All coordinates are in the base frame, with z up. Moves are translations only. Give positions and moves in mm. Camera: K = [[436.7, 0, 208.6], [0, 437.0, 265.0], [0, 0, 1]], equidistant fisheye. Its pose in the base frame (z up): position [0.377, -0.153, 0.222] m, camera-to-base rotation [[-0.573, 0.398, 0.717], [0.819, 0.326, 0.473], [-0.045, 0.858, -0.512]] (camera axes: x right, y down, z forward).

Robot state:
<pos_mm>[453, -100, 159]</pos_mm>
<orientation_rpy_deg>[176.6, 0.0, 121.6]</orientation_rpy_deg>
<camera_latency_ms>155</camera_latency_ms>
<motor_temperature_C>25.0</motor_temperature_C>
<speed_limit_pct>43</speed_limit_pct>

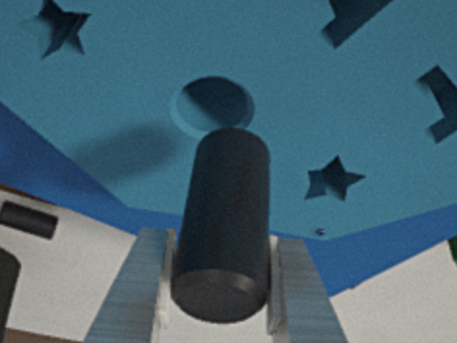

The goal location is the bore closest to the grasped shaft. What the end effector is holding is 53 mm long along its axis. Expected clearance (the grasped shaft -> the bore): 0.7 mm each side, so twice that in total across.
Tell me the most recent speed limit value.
43%

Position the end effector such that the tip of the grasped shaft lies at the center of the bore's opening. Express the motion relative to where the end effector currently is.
[3, -7, -19]
